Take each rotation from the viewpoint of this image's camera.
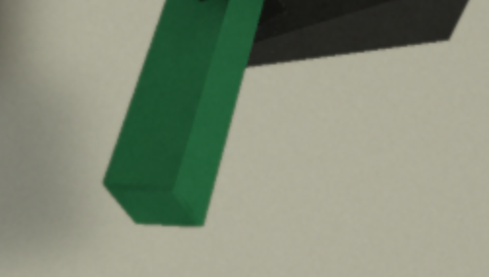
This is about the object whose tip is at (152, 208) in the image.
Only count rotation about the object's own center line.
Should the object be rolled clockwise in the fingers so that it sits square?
Yes
